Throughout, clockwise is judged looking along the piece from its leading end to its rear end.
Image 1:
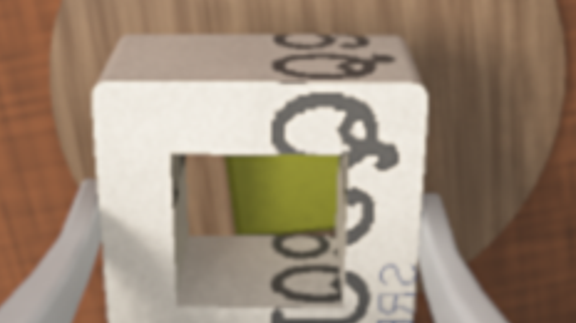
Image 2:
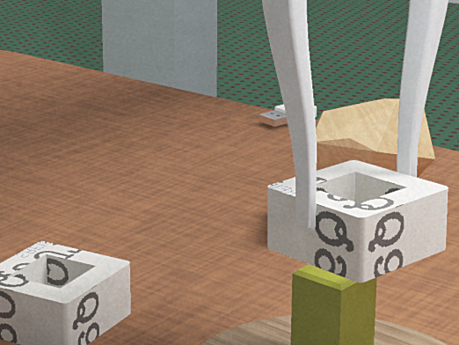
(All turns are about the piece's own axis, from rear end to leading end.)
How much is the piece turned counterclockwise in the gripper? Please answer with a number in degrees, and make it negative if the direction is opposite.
-2.2
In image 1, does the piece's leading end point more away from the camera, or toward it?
Away
